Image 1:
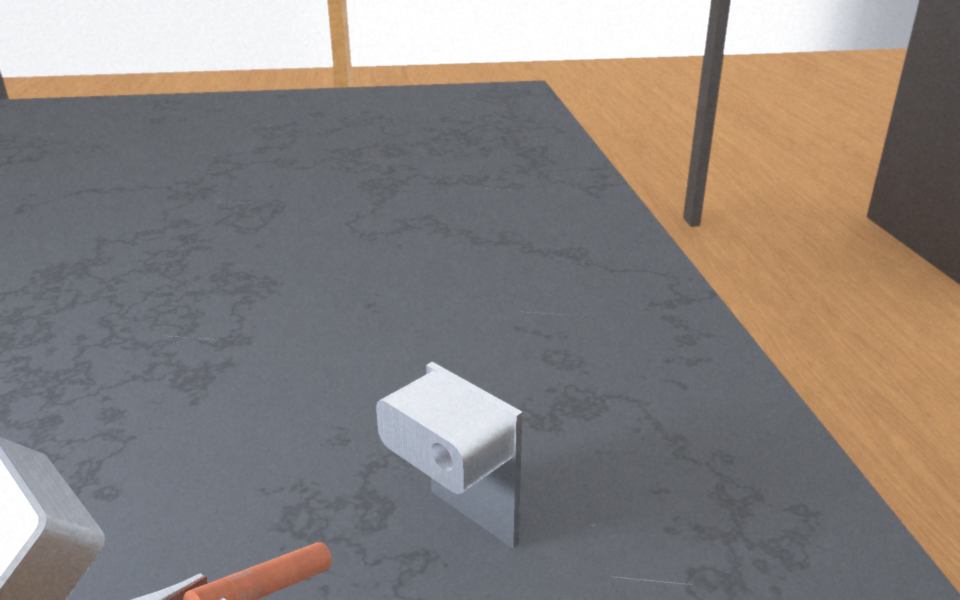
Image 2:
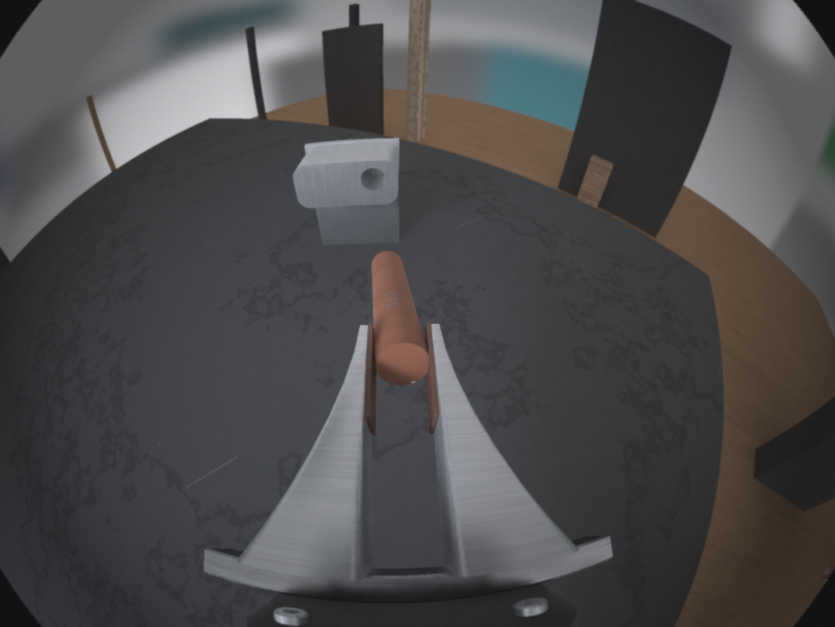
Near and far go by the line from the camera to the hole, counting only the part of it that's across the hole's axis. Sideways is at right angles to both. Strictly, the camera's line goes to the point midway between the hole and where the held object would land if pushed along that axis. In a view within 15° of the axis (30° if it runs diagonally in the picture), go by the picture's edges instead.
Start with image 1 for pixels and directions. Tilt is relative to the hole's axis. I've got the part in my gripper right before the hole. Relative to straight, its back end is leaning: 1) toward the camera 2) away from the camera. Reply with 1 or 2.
1
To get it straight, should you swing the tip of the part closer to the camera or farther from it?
closer
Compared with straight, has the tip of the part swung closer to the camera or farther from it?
farther
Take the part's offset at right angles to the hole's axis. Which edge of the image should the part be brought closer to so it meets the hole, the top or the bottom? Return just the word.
top
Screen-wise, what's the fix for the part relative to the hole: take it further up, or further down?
Take it further up on the screen.
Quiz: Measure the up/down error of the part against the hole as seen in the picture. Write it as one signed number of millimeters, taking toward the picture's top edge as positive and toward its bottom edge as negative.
-8 mm
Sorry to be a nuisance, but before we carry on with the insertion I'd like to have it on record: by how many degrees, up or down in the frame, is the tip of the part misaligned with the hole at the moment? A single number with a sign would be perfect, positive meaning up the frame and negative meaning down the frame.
-10°
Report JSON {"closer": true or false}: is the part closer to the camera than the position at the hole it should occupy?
{"closer": true}
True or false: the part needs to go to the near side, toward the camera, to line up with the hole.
False
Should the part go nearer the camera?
No
